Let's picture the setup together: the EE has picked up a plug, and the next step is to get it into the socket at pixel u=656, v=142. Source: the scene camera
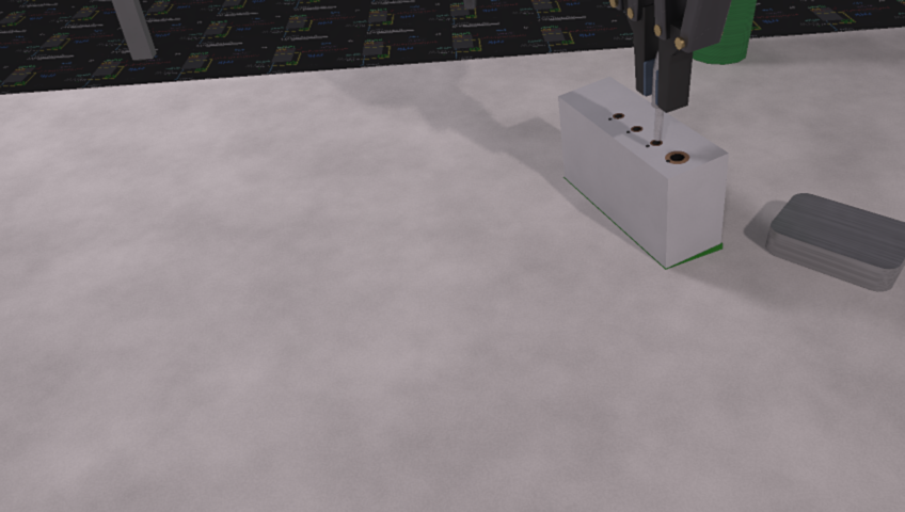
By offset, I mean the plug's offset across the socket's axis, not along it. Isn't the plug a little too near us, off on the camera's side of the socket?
Yes
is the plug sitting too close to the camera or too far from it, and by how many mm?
too close to the camera, 6 mm
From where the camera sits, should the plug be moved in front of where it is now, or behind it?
behind
